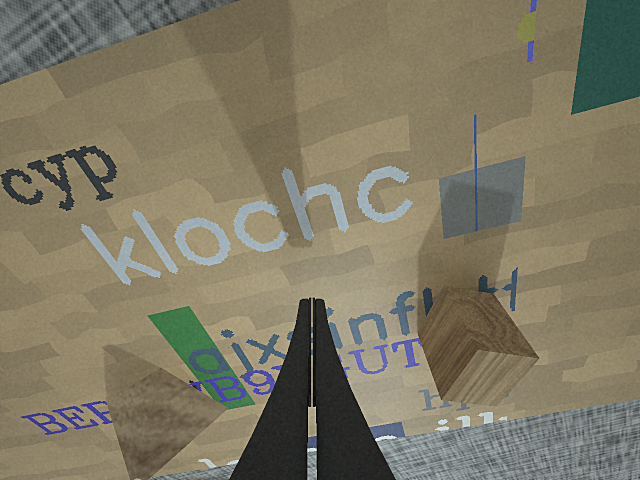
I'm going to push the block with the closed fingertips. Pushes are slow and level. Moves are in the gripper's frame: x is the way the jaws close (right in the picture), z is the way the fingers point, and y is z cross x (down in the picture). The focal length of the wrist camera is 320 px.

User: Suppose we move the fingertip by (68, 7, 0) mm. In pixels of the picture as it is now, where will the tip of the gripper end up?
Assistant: (496, 315)

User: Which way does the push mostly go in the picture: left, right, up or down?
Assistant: right

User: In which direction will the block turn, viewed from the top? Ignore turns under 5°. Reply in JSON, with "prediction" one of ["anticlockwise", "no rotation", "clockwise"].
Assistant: {"prediction": "clockwise"}

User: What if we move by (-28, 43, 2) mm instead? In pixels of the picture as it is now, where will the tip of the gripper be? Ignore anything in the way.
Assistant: (245, 374)

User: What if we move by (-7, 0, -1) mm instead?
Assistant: (293, 305)

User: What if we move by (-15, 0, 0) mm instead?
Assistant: (268, 303)
